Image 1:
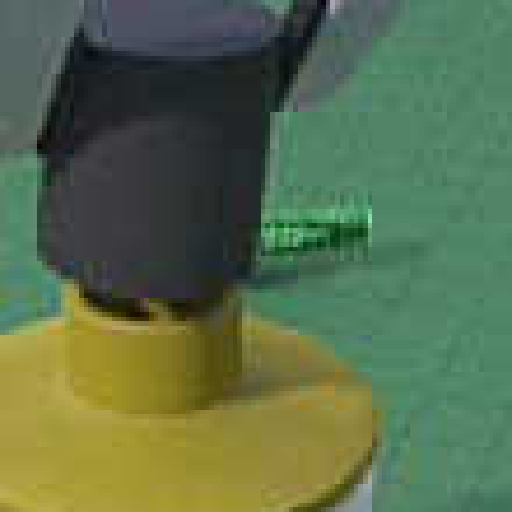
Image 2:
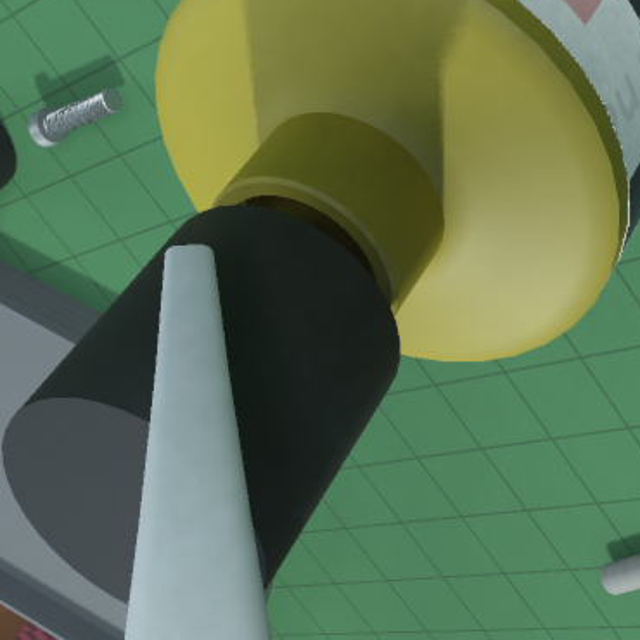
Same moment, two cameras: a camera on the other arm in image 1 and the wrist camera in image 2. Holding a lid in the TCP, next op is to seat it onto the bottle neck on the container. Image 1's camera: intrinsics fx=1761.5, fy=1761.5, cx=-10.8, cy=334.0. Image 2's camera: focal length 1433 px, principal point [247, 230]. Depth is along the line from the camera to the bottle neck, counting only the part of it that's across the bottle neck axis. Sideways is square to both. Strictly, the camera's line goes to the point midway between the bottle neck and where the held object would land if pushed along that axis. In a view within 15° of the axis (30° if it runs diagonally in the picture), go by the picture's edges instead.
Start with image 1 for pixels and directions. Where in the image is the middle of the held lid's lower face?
[145, 251]
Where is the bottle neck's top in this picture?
[153, 287]
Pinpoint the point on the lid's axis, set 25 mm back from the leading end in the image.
[161, 58]
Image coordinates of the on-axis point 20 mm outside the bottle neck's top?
[152, 138]
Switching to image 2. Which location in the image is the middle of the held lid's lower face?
[279, 313]
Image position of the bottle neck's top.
[298, 266]
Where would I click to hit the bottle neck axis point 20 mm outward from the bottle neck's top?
[201, 394]
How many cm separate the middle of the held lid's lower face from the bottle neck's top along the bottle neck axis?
0.57 cm
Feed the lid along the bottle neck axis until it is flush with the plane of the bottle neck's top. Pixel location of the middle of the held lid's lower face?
[305, 278]
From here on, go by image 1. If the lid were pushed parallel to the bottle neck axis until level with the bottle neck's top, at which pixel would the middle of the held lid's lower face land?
[145, 292]
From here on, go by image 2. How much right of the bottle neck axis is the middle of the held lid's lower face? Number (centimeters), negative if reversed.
0.14
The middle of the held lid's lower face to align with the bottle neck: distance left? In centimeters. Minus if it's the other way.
0.14
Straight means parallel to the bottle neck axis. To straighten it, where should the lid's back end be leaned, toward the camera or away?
It should be leaned away from the camera.
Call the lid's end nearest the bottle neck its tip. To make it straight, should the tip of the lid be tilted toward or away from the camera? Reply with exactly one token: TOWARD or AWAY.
TOWARD
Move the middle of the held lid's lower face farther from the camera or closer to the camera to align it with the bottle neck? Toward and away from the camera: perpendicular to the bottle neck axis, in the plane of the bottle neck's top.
Closer
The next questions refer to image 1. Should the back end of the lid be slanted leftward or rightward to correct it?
It should be slanted leftward.
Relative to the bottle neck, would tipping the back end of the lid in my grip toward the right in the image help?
No
